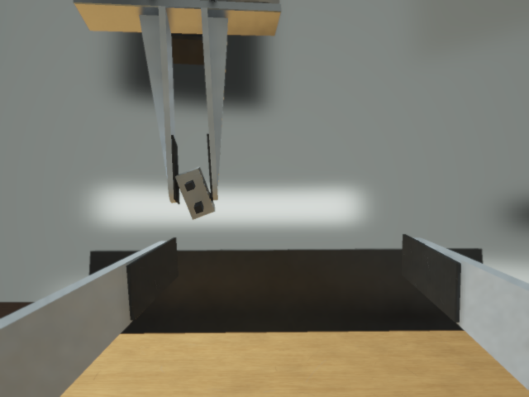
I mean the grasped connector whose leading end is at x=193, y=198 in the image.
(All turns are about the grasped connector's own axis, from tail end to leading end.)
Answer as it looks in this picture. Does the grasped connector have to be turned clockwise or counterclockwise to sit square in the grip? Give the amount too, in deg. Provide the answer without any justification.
clockwise, 17°
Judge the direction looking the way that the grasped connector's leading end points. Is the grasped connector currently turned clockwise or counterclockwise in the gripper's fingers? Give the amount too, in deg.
clockwise, 17°
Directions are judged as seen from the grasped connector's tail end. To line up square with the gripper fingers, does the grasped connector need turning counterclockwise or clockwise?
counterclockwise
